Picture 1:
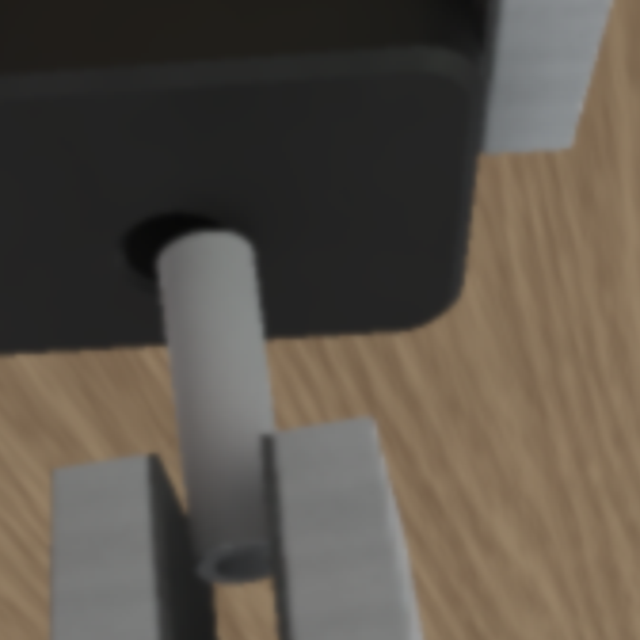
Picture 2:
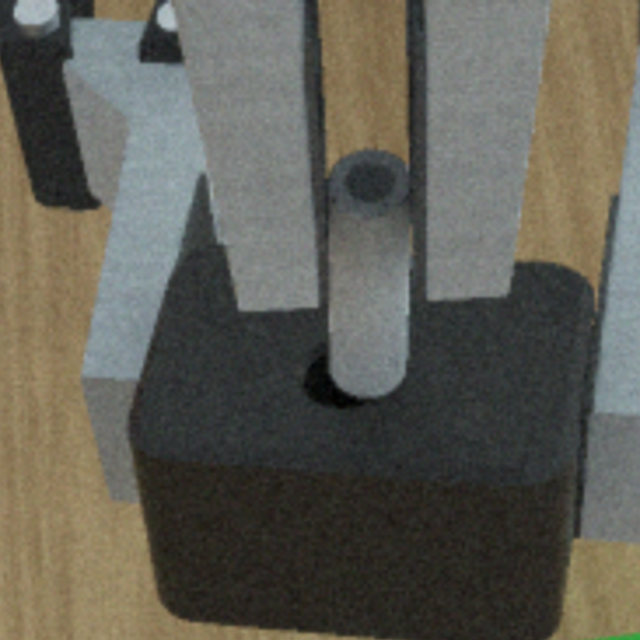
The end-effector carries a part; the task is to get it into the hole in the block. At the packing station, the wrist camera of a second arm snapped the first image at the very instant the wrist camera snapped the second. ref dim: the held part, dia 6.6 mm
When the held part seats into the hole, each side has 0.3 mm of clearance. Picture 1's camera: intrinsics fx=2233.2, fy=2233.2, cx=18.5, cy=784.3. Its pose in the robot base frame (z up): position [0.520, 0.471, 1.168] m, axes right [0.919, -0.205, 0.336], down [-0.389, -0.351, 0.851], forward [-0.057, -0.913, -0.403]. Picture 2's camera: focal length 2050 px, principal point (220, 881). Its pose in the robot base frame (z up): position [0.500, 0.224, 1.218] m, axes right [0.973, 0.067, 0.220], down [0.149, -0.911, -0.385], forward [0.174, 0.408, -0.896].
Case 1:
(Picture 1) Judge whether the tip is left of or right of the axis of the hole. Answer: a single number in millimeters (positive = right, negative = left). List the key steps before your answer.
Tip at (205, 258), hole at (175, 255)
Gap along the axis ≈ 0.7 mm
Pushed straight in, it lands at (204, 250)
Its miss has a component of 29.7 px right
Scale that way ≈ 14.31 px/mm
Offset = 29.7 / 14.31 = 2.1 mm
Answer: 2.1
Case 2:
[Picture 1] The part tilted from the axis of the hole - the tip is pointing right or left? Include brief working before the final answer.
Tip at (205, 258)
20 mm back along its center line: (237, 517)
If it were straight, that would be at (215, 490)
The difference has a component of 20.6 px right
At about 15.16 px/mm, that's 20.6 / 15.16 = 1.4 mm
Its tail end leans asin(1.4 / 20) = 4° that way, so its tip points left
Answer: left
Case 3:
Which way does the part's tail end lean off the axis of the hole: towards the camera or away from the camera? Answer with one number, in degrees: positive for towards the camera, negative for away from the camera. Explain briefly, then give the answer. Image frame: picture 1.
If it were straight, the part would be seen about 48° from end-on
It's seen about 59° from end-on
Its tail end leans 59 - 48 = 11° away from the camera, so its tip points towards the camera
Answer: -11
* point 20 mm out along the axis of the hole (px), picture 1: (184, 486)
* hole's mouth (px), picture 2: (344, 372)
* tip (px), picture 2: (368, 365)
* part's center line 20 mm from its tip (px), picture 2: (369, 212)
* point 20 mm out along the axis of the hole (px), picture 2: (333, 185)
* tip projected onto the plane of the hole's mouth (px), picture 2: (368, 371)
